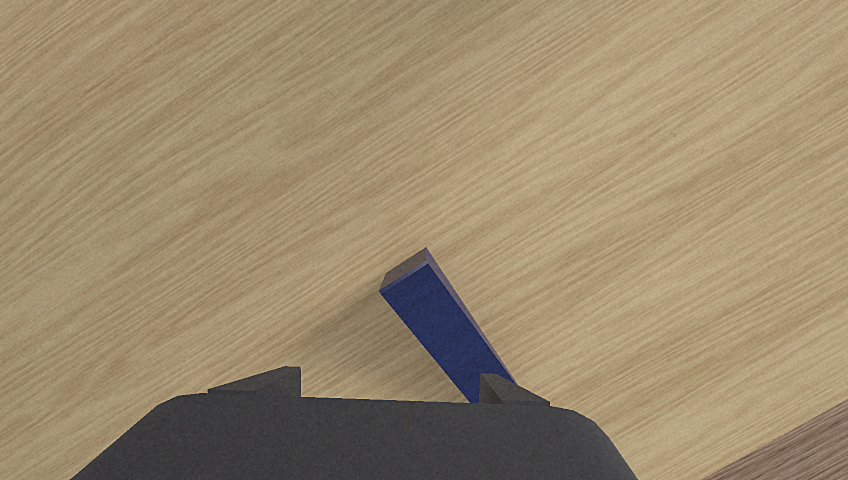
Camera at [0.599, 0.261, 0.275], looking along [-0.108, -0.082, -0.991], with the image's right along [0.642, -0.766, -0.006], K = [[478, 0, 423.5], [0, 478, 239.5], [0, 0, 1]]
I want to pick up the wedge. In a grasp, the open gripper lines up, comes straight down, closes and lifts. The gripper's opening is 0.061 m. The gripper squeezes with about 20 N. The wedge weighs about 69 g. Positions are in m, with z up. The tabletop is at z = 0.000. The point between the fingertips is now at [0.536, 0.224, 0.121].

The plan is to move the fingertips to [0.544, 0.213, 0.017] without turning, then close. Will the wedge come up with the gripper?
Yes

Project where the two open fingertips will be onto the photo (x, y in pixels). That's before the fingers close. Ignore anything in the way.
[374, 304] and [483, 308]

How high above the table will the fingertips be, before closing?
0.017 m
